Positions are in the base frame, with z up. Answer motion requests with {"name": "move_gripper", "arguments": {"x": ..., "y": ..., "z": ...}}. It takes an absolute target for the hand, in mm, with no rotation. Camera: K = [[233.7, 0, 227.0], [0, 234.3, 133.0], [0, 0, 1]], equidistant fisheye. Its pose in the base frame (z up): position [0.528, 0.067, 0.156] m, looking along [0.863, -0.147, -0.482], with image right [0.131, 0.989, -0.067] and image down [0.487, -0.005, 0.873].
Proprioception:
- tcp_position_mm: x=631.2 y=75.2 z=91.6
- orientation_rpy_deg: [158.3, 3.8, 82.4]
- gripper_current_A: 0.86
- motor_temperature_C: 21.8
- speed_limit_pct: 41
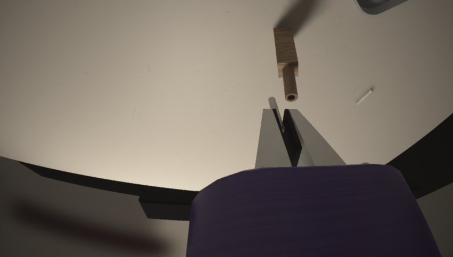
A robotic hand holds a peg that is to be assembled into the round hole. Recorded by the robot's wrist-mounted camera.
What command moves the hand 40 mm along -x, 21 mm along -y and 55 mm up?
{"name": "move_gripper", "arguments": {"x": 591.2, "y": 54.2, "z": 146.6}}
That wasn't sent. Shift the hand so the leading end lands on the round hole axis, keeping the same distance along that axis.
{"name": "move_gripper", "arguments": {"x": 644.0, "y": 89.3, "z": 91.6}}
